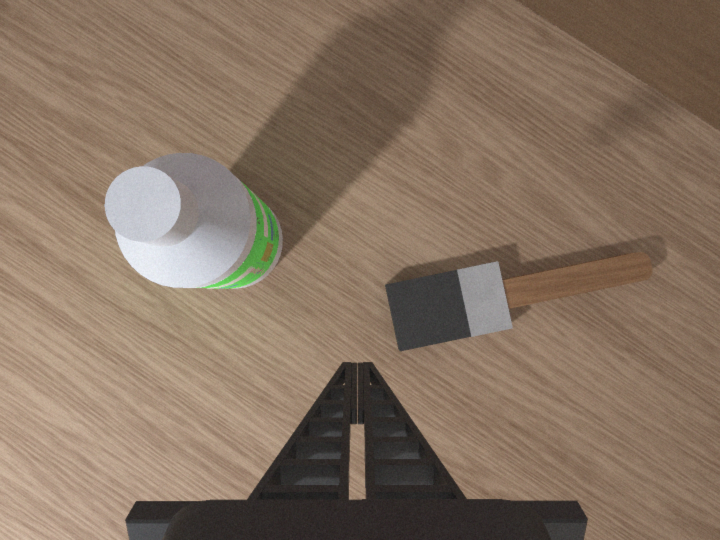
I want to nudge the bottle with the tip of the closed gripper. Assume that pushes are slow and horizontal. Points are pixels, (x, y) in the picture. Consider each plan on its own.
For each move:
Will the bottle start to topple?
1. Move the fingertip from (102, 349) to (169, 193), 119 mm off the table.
Yes.
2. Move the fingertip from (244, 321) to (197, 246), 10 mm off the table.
No.
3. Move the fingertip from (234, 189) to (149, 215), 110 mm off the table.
Yes.
